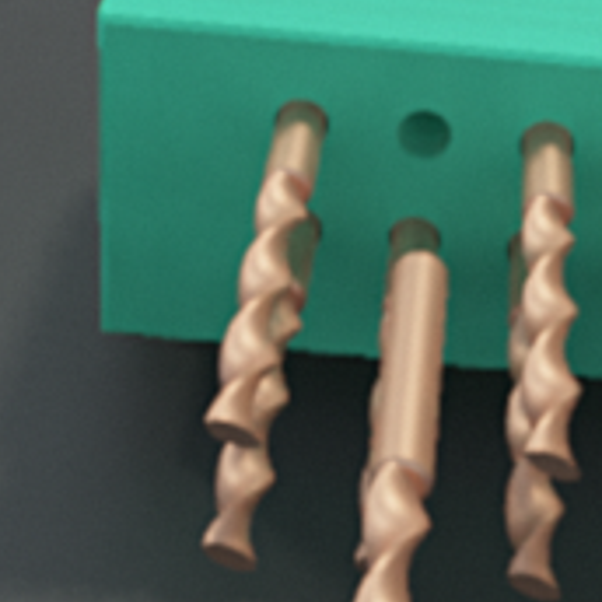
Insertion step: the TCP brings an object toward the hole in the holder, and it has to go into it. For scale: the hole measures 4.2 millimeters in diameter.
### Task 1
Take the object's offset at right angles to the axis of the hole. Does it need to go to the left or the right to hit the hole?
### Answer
left
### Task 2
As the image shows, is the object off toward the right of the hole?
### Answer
Yes
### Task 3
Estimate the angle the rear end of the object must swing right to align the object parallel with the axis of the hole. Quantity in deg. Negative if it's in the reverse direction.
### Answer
0
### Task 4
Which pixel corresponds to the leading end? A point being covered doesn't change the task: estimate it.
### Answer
(420, 273)
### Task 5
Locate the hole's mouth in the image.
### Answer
(424, 134)
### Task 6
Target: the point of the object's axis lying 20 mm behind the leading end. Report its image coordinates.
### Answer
(403, 450)
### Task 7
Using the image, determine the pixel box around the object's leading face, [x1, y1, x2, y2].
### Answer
[393, 250, 446, 296]
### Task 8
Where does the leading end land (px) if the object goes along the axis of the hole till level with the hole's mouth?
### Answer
(432, 135)
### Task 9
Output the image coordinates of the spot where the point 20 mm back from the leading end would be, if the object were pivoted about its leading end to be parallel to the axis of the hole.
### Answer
(403, 457)
